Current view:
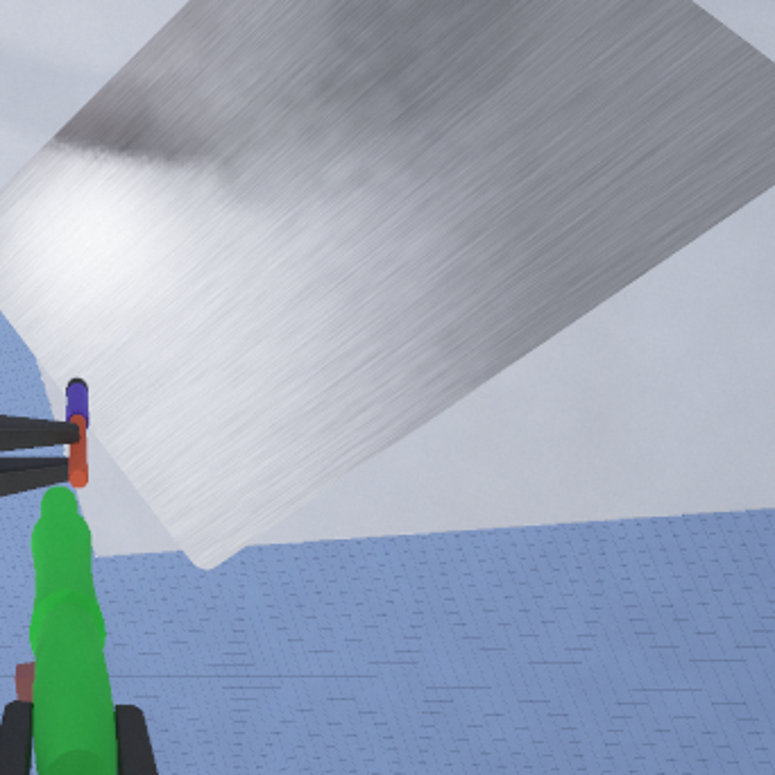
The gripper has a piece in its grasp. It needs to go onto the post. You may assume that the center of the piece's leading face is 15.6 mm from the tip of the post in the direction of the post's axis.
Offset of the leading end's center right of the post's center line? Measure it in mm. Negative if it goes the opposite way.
-6

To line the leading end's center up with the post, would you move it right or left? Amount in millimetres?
right, 6 mm

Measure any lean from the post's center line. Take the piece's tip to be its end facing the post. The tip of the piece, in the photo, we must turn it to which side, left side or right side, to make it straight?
right

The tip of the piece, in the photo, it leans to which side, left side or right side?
left

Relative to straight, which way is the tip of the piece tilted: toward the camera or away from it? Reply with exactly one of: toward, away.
away

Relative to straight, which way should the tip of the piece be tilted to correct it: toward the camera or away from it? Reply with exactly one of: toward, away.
toward

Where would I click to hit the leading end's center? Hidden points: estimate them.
(58, 505)

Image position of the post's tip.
(78, 479)

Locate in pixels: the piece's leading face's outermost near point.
(59, 485)

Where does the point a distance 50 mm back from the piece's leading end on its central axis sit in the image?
(66, 616)

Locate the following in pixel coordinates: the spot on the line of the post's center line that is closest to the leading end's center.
(79, 507)

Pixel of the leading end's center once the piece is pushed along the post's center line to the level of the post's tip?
(60, 477)
